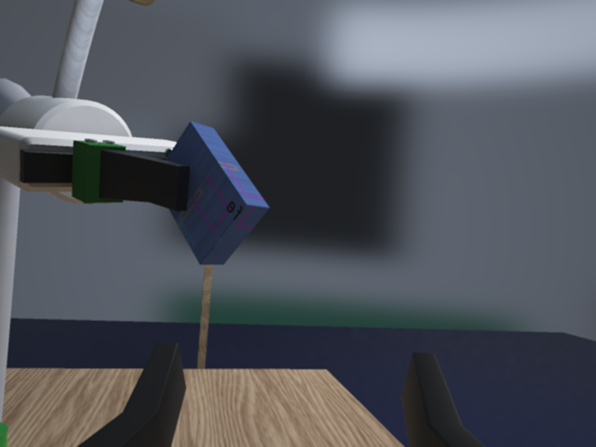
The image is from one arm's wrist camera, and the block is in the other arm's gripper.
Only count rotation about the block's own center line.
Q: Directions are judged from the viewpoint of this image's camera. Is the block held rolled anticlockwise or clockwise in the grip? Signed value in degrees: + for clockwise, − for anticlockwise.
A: 10
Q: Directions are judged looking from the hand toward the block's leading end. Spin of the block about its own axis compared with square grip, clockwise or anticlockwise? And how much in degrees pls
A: Anticlockwise, 10°
